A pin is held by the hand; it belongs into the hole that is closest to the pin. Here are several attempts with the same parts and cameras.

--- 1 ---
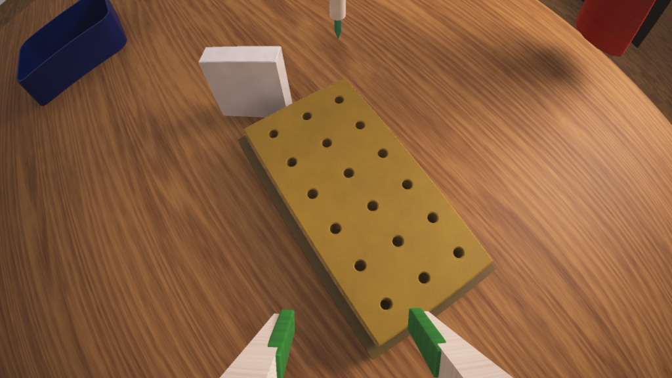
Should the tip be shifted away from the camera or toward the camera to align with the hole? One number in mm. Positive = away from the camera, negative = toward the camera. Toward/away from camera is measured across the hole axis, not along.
0.4
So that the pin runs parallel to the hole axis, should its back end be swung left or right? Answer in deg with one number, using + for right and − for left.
0
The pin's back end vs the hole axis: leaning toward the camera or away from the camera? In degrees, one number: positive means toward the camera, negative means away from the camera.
0
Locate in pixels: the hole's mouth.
(338, 99)
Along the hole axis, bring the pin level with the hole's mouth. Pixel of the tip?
(339, 99)
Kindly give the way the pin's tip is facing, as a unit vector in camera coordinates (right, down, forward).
[0.02, 0.41, 0.91]

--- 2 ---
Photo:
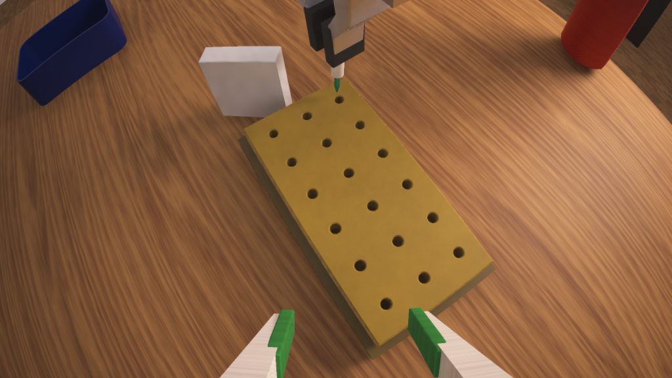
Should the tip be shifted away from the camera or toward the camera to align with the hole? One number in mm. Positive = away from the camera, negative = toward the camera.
-2.1
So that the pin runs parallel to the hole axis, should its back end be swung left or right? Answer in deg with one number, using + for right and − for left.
-2
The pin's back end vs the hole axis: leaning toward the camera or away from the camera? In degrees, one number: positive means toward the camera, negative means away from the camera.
-5
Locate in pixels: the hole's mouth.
(338, 99)
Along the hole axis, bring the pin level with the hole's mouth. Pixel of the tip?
(337, 97)
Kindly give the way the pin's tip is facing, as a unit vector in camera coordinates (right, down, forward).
[-0.02, 0.49, 0.87]
